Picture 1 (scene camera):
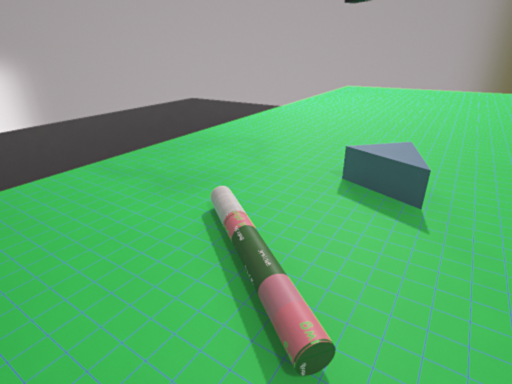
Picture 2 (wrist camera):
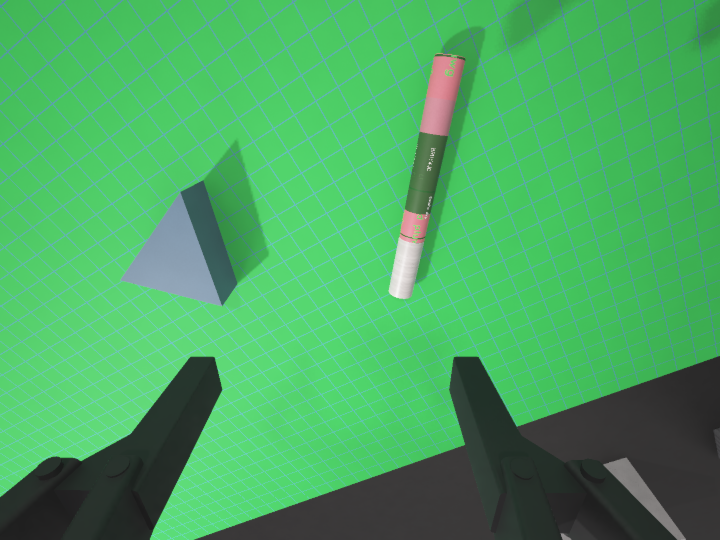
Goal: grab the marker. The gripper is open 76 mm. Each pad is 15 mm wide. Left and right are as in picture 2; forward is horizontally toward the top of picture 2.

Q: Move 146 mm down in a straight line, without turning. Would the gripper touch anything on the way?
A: Yes
